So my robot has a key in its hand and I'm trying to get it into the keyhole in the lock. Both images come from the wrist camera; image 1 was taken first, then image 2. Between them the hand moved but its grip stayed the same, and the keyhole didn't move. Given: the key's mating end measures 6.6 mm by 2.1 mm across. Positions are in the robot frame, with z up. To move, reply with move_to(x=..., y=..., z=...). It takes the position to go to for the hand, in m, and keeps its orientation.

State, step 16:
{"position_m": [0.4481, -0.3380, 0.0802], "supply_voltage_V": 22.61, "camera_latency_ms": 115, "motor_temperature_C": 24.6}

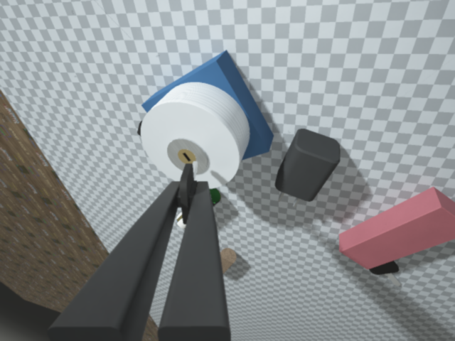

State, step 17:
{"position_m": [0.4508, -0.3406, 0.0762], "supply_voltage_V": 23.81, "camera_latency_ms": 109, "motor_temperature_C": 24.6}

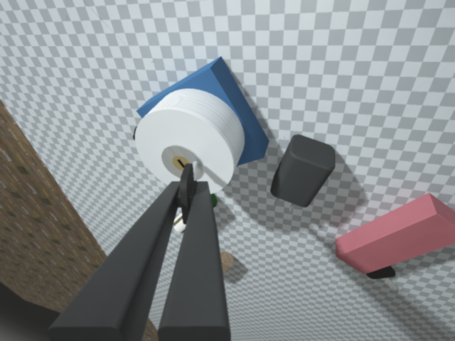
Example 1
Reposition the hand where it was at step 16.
move_to(x=0.4481, y=-0.3380, z=0.0802)
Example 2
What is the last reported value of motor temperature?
24.6 C
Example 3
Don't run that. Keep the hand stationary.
move_to(x=0.4508, y=-0.3406, z=0.0762)
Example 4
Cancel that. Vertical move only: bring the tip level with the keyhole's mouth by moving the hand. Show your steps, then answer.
Now at [0.4508, -0.3406, 0.0762]
Move by [0.0000, 0.0000, -0.0007]
x: 0.4508 + 0.0000 = 0.4508
y: -0.3406 + 0.0000 = -0.3406
z: 0.0762 - 0.0007 = 0.0755
Answer: move_to(x=0.4508, y=-0.3406, z=0.0755)
